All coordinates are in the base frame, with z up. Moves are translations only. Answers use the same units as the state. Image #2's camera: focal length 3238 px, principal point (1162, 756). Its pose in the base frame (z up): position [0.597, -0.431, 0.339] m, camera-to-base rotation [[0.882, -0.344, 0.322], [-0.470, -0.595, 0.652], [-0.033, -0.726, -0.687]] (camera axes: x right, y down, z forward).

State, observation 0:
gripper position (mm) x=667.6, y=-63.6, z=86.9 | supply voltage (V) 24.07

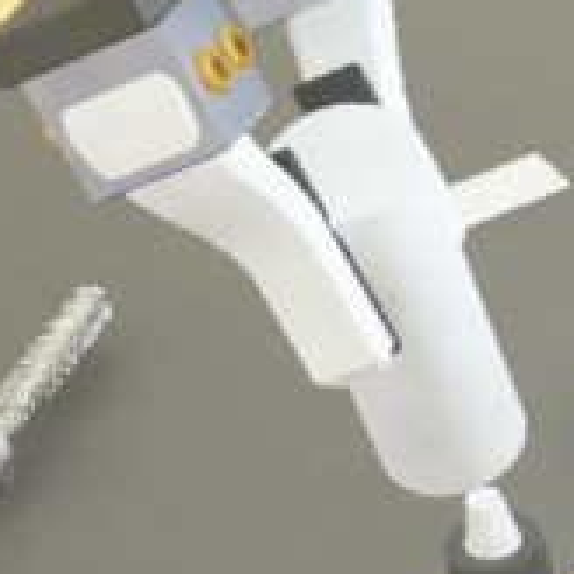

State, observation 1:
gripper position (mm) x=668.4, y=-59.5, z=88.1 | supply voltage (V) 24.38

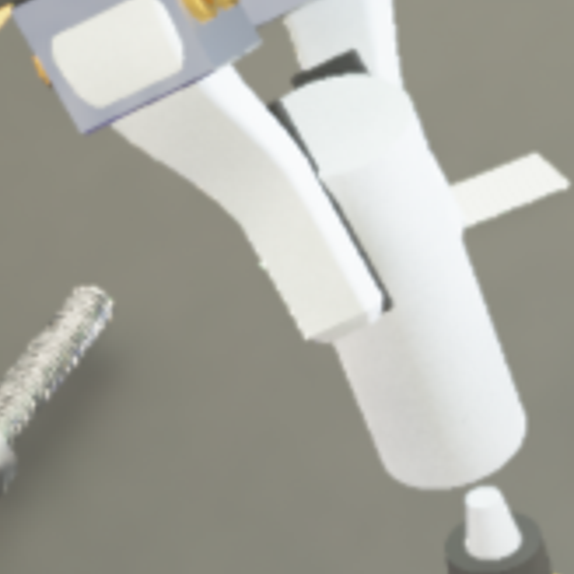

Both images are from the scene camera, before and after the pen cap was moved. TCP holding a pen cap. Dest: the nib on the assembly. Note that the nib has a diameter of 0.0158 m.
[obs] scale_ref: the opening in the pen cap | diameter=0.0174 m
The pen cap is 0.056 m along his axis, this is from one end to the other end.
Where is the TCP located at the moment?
x=668.4, y=-59.5, z=88.1
